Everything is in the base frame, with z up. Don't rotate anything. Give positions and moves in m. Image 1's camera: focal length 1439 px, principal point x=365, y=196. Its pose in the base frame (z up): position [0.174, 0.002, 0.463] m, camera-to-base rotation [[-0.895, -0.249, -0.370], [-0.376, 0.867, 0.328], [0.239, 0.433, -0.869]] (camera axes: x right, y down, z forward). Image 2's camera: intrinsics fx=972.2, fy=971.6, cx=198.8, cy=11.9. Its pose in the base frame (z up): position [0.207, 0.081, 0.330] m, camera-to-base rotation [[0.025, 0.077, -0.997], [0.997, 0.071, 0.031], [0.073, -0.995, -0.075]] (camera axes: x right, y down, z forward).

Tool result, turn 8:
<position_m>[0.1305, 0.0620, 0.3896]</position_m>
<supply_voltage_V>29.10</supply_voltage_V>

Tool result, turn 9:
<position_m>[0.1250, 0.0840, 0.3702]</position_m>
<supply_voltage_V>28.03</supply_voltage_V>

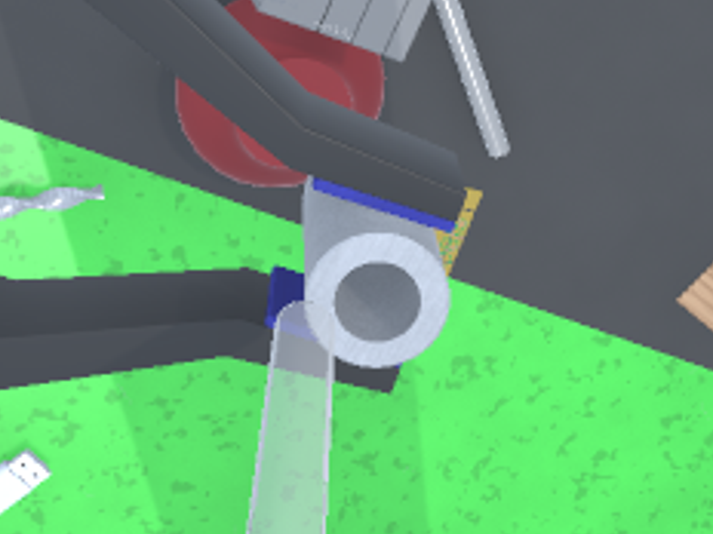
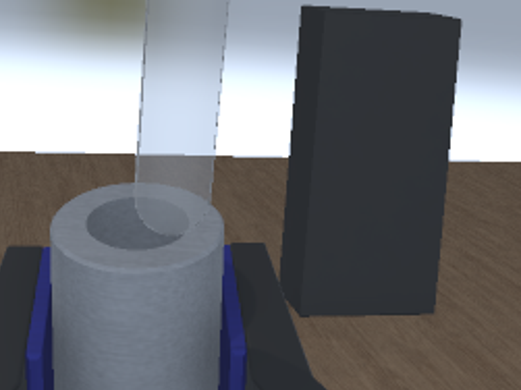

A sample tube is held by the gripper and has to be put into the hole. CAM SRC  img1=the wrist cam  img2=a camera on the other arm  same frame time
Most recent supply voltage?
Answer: 28.03 V
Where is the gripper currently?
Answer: [0.1250, 0.0840, 0.3702]
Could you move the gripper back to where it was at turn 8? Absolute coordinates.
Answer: [0.1305, 0.0620, 0.3896]
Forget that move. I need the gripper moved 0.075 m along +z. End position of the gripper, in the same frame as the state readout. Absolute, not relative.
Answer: [0.1250, 0.0840, 0.4452]
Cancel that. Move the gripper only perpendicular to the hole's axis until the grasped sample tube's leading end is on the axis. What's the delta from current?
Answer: [-0.0089, -0.0038, 0.0019]
